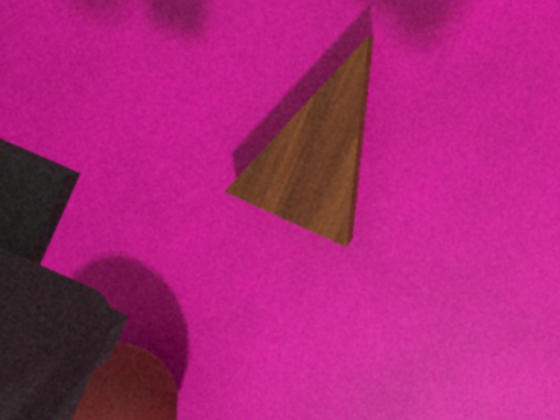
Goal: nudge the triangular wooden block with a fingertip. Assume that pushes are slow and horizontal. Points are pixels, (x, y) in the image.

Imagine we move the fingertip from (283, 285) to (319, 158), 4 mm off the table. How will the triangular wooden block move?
It slides along with almost no turn.

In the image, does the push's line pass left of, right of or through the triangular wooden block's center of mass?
Through it

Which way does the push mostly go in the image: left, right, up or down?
up
